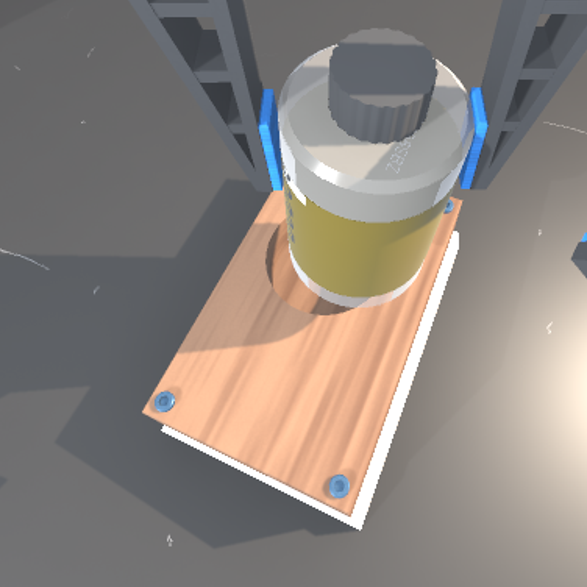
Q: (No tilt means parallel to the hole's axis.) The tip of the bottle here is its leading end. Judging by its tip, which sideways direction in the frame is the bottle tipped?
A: Left
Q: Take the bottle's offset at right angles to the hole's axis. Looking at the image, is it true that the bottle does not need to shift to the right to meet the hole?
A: Yes
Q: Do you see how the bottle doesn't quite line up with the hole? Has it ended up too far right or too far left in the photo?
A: It's ended up too far right.
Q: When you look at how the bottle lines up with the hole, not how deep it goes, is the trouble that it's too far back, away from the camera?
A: No
